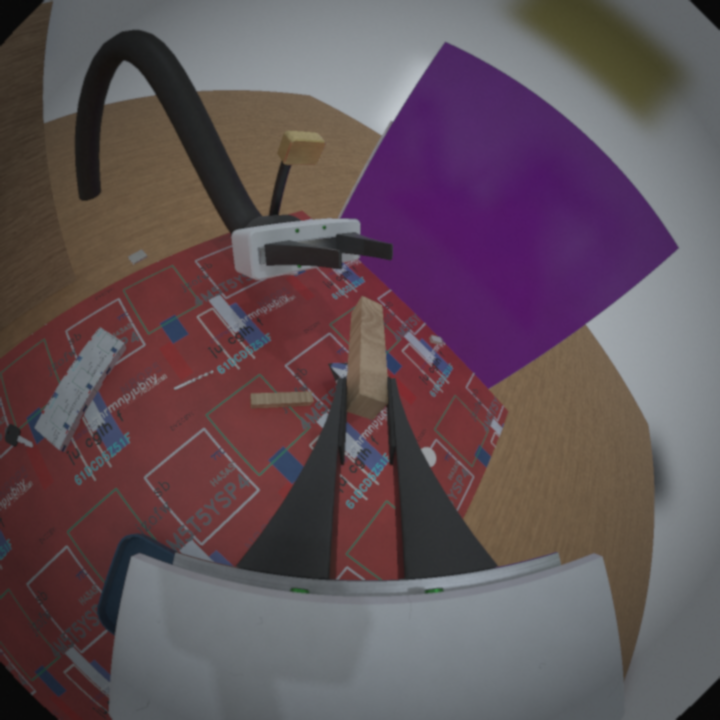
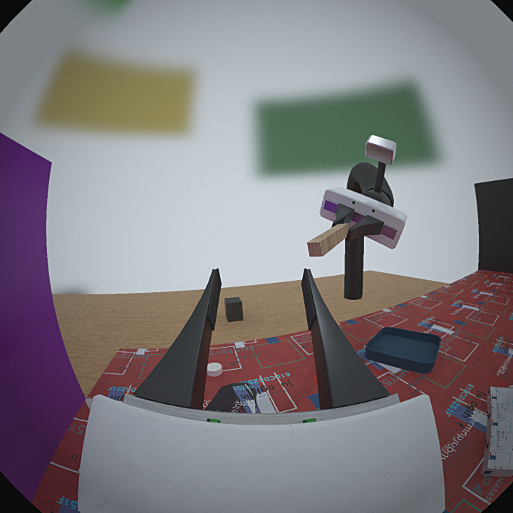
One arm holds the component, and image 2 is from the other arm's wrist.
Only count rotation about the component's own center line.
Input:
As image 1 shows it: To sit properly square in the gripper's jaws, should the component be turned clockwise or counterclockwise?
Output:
counterclockwise
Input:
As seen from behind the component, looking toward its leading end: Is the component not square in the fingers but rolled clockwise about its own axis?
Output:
yes
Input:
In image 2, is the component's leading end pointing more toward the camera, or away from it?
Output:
toward
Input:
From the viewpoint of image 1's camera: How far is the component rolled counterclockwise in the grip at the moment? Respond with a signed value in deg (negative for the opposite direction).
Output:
-28
